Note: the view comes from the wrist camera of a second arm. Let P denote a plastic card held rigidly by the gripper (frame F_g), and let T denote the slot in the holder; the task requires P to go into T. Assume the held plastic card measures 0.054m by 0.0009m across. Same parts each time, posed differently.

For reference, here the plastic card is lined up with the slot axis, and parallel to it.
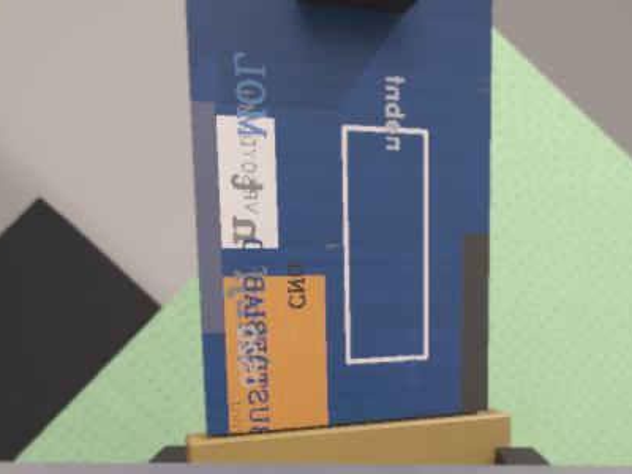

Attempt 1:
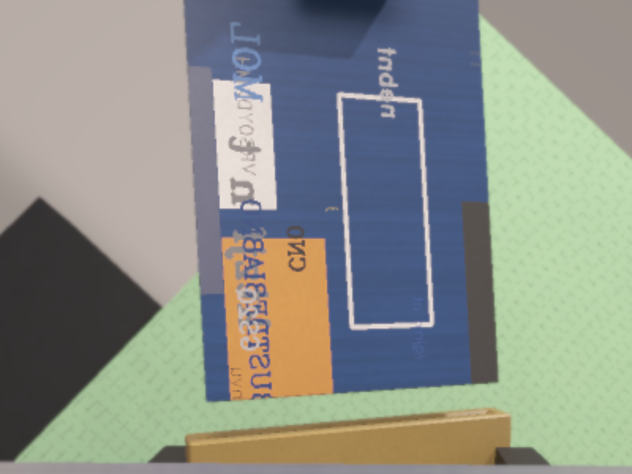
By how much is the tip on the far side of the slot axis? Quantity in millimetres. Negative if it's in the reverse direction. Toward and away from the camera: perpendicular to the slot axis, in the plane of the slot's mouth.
-4.5
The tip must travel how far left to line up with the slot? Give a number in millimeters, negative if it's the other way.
+1.2

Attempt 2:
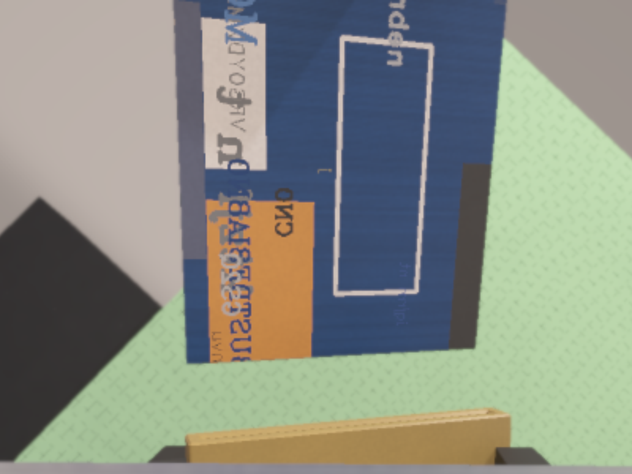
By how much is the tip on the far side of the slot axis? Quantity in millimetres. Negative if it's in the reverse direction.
-0.8
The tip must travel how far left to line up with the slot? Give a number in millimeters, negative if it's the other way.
-2.6

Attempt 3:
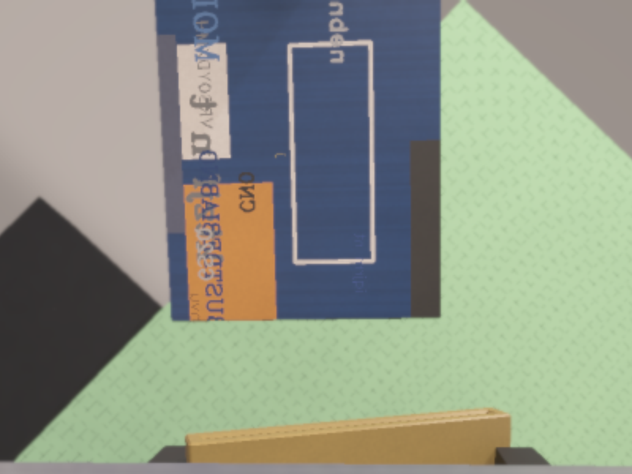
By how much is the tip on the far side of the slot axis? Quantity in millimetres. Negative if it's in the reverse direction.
+14.3
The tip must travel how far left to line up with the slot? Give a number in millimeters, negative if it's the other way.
-9.4

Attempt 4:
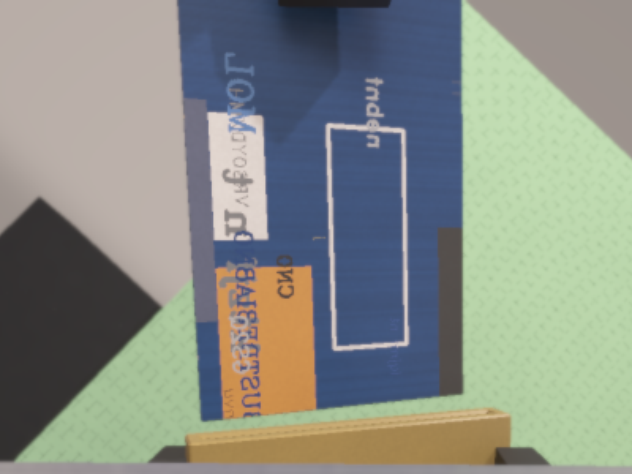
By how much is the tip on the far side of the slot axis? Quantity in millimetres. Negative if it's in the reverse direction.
+6.2
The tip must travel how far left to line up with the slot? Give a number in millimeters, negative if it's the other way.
-2.5

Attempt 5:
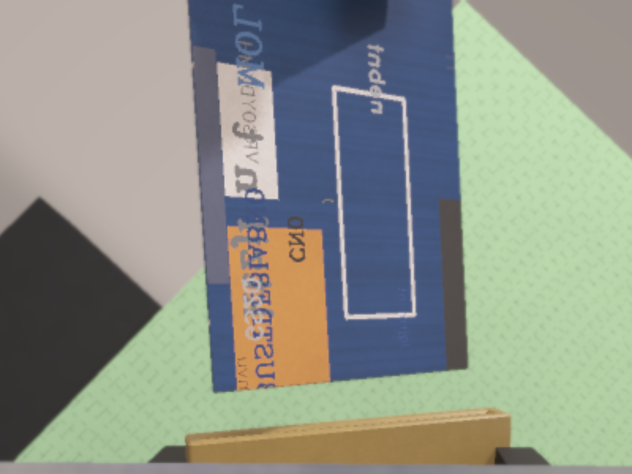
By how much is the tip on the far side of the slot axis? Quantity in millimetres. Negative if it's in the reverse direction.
+0.2
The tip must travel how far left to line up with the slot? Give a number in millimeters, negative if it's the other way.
0.0

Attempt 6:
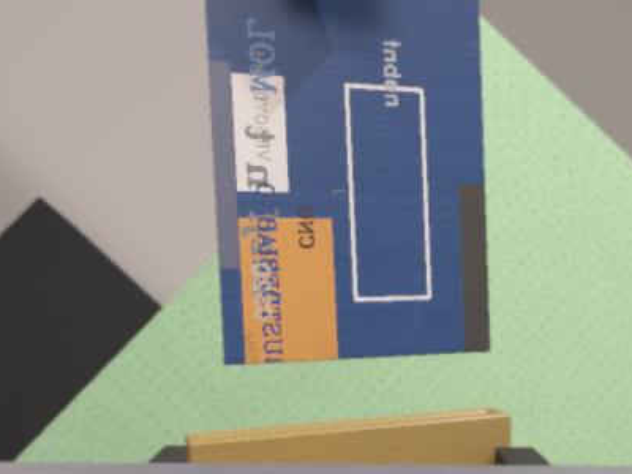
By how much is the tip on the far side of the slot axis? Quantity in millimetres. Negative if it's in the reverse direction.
+9.1
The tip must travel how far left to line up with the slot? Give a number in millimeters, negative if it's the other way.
+1.8

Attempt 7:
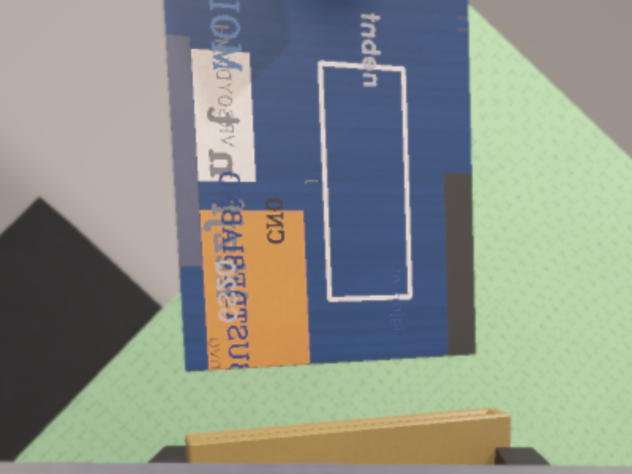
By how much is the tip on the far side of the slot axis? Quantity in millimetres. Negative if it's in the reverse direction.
-0.8
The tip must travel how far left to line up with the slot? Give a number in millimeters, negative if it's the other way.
-2.8
